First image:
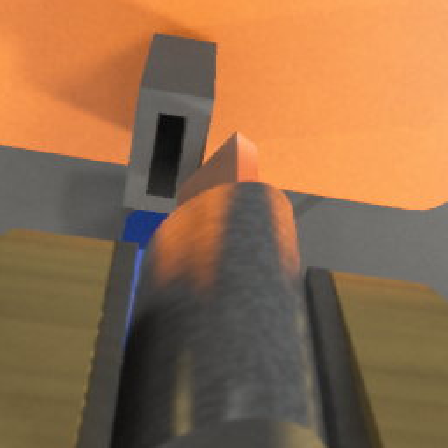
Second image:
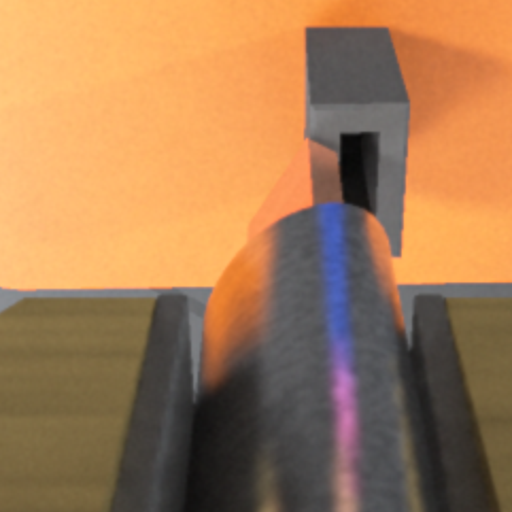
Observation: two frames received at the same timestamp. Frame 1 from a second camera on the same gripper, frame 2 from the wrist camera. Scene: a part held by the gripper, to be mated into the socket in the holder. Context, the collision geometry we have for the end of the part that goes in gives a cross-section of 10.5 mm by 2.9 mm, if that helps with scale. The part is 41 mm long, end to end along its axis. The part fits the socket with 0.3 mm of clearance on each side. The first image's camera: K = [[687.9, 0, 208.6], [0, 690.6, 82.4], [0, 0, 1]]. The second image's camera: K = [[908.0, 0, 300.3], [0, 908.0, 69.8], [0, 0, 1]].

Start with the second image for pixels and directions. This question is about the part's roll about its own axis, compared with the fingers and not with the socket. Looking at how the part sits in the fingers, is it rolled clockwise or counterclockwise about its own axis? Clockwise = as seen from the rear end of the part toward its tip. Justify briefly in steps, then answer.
Across its tip, its midline runs from (277, 180) to (304, 194)
Square in the fingers, that would run from (275, 187) to (306, 187)
So it's rolled about 31° clockwise
Answer: Clockwise
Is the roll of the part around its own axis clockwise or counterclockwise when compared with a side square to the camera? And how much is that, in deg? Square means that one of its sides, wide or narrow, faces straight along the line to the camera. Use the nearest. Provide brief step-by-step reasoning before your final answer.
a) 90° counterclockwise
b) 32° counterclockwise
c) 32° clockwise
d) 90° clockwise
Across its tip, its midline runs from (277, 180) to (304, 194)
Square to the camera, that would run from (275, 188) to (306, 187)
So it's rolled about 32° clockwise
Answer: c
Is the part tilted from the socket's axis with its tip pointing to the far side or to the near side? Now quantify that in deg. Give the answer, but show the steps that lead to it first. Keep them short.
Tip at (291, 187)
30 mm back along its center line: (300, 463)
If it were straight, that would be at (298, 463)
The difference has a component of 0.1 px to the far side
At about 12.33 px/mm, that's 0.1 / 12.33 = 0.0 mm
Its rear end leans asin(0.0 / 30) = 0° that way
Answer: 0°
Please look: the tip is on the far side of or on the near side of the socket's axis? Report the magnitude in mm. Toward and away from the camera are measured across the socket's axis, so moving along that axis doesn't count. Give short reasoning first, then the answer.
The second image: tip at (291, 187), socket at (358, 186)
The first image: tip at (216, 166), socket at (166, 157)
Let g be the gap along the axis, d the offset away from the second image's camera, and s the offset to the right in the second image
s ≈ -5.9 mm
In the second image it looks -0.8 mm out along the axis: 0.54 g + 0.84 d + 0.06 s = -0.8
In the first image it looks 0.2 mm out along the axis: 0.52 g - 0.85 d + 0.07 s = 0.2
Solving: g = 0.2 mm, d = -0.6 mm
Answer: Near side, 0.6 mm
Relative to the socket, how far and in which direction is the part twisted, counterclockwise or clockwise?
It's twisted 31° clockwise.
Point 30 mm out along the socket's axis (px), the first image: (135, 359)
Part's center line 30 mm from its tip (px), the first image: (210, 372)
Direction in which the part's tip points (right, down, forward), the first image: [0.03, -0.42, 0.91]
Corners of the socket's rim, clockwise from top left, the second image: (339, 132), (379, 132), (375, 238), (337, 238)
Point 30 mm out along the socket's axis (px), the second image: (399, 460)
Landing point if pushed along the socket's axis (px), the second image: (291, 186)
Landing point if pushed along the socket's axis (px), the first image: (216, 165)
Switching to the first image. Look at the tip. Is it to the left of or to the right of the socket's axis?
Right
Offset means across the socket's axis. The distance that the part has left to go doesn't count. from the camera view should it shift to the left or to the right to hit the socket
to the left
